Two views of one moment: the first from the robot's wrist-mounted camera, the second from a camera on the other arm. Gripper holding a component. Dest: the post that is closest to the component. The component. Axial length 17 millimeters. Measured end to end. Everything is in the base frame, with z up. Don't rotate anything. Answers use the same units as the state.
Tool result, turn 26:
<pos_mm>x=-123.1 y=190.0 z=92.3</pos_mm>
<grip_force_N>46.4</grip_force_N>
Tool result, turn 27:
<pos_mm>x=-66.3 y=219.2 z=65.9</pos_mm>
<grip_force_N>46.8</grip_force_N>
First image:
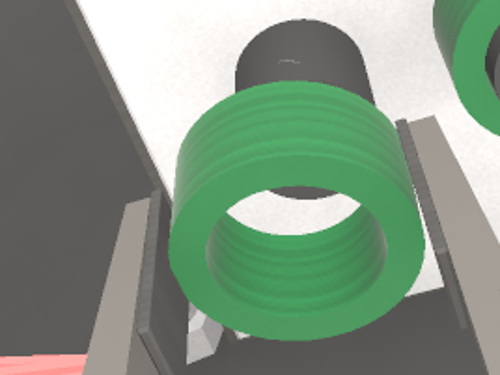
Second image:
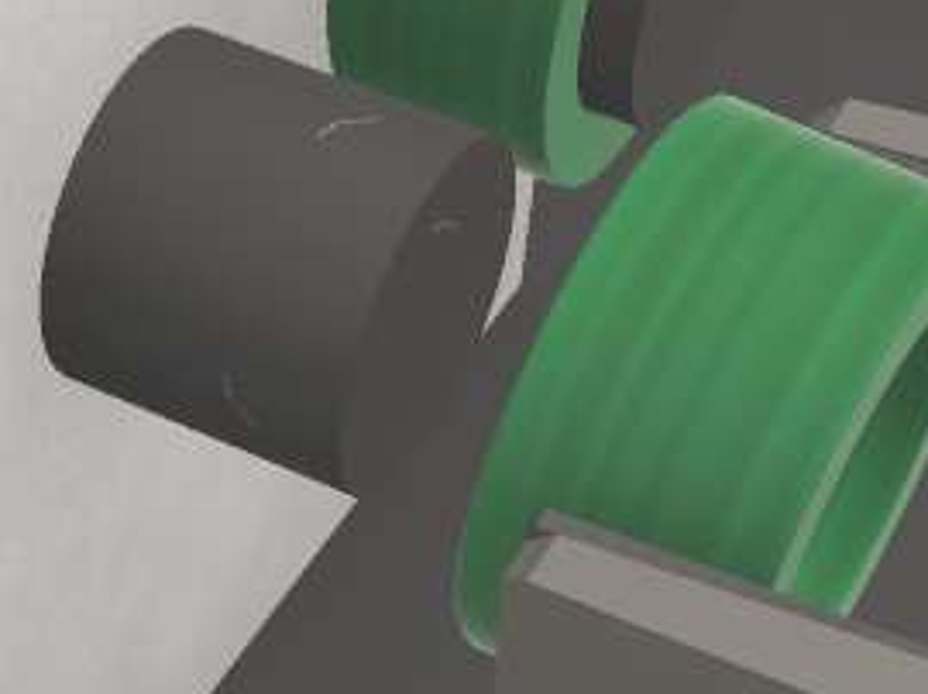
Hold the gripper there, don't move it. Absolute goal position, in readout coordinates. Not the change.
x=-66.3 y=219.2 z=65.9

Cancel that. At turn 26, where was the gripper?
x=-123.1 y=190.0 z=92.3

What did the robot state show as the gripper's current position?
x=-66.3 y=219.2 z=65.9
